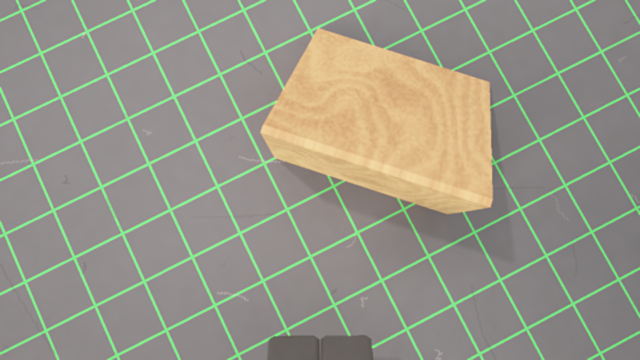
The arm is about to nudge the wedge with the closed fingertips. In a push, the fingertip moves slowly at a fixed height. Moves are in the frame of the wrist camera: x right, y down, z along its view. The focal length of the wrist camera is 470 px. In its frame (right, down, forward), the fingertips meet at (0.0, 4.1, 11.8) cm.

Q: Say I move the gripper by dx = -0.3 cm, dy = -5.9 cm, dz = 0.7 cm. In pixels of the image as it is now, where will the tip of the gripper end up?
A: (306, 112)

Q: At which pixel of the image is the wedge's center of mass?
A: (380, 130)

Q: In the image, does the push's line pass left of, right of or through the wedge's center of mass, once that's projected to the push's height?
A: Left of it

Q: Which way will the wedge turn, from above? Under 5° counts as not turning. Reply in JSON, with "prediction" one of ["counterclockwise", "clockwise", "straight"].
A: {"prediction": "clockwise"}
